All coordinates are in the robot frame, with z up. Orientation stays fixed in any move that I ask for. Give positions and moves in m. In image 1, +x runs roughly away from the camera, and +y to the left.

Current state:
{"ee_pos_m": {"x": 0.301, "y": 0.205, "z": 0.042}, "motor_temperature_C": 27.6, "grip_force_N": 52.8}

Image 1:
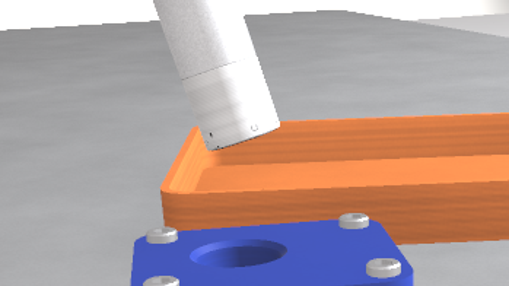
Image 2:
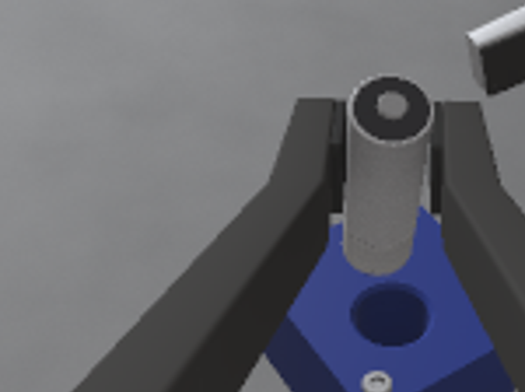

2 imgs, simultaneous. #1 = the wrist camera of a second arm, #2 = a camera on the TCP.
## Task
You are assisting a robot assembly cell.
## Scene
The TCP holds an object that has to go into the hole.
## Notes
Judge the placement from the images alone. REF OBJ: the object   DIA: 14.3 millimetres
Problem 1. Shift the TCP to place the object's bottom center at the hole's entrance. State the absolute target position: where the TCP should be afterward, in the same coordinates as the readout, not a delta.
{"x": 0.298, "y": 0.207, "z": 0.021}
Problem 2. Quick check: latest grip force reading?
52.8 N
